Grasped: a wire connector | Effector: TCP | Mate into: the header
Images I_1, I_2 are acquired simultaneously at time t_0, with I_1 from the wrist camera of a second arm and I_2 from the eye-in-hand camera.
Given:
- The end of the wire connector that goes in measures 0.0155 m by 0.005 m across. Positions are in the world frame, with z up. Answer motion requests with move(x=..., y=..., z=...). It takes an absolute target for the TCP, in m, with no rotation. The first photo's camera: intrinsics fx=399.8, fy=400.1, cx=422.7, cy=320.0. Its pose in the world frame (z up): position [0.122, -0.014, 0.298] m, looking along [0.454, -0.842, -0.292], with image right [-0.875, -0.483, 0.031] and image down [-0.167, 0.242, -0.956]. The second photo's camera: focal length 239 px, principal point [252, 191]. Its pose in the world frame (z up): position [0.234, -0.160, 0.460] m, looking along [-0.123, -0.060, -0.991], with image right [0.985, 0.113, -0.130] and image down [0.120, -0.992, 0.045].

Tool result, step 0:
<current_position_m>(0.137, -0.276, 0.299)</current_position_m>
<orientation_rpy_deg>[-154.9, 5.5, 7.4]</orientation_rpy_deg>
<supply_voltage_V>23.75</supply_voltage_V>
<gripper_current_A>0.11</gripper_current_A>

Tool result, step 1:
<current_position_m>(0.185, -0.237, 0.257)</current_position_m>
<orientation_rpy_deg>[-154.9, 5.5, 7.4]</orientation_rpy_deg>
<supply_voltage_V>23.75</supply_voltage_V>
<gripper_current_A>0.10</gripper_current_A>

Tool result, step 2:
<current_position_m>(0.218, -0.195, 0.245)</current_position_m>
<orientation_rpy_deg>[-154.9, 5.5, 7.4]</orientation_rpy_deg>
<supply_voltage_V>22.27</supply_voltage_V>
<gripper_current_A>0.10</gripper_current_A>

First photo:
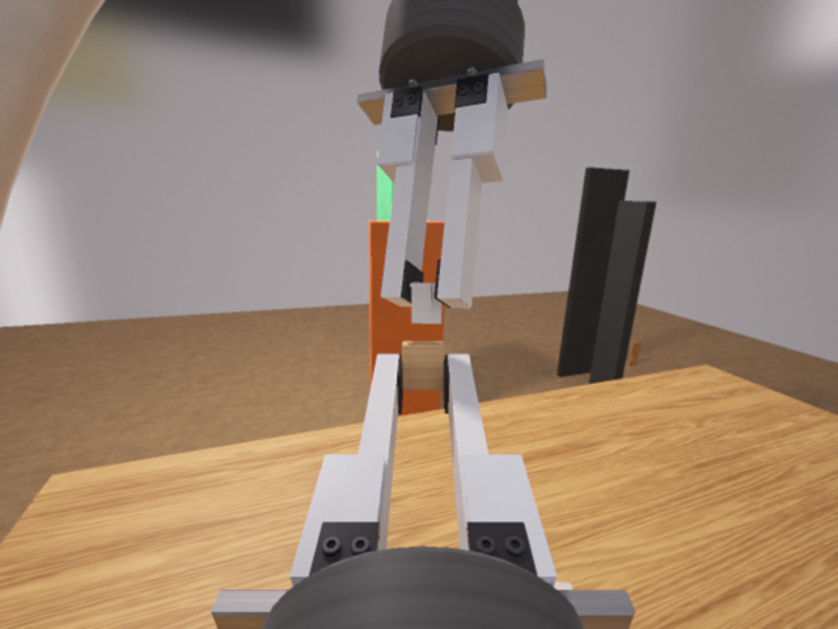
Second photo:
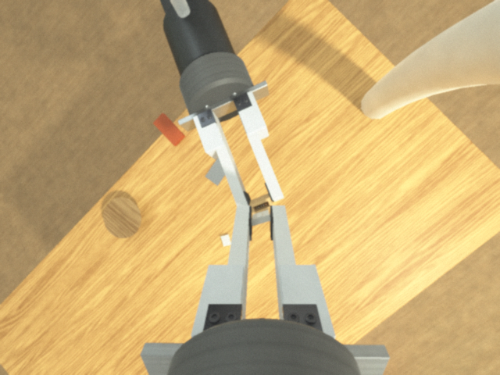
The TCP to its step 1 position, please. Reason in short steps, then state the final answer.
Now at (0.218, -0.195, 0.245)
Move by (-0.033, -0.042, 0.012)
x: 0.218 - 0.033 = 0.185
y: -0.195 - 0.042 = -0.237
z: 0.245 + 0.012 = 0.257
So: move(x=0.185, y=-0.237, z=0.257)
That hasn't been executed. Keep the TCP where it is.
move(x=0.218, y=-0.195, z=0.245)
